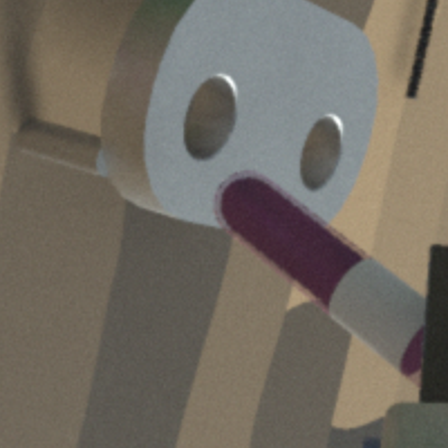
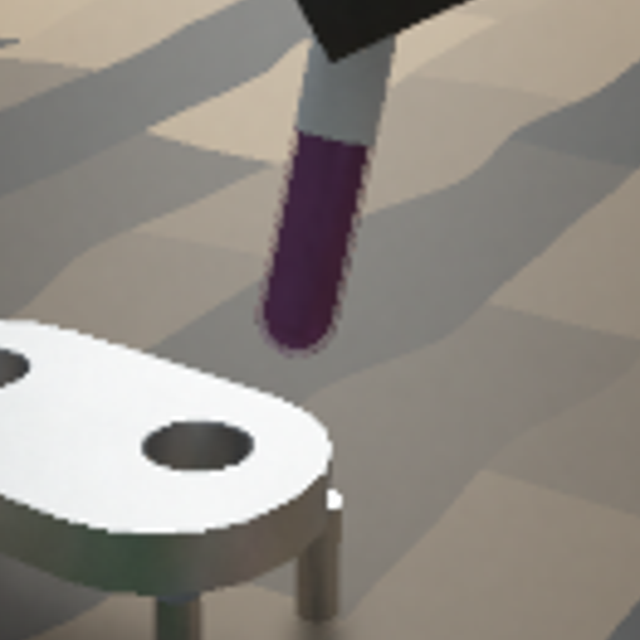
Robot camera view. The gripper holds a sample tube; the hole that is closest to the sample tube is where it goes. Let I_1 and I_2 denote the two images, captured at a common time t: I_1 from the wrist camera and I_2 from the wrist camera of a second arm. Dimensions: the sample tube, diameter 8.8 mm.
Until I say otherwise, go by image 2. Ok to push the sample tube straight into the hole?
Not yet. Tilt the sample tube's rear end 12° to the left and 14° nearer to the camera, pivoting on its tip. Shift the sample tube 9.9 mm to the left and 2.9 mm nearer to the camera. Then push it straight in.
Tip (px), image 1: (225, 186)
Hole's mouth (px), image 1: (211, 118)
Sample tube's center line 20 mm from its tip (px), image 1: (330, 270)
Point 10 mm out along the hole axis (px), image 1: (270, 133)
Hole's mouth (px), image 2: (197, 445)
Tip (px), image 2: (289, 355)
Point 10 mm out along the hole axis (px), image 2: (196, 362)
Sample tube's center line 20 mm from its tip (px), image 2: (326, 174)
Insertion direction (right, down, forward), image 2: [0.07, 0.88, 0.47]
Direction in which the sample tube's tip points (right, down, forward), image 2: [-0.17, 0.95, 0.27]
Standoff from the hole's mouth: 9.4 mm
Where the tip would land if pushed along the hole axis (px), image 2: (289, 432)
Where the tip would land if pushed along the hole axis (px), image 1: (169, 170)
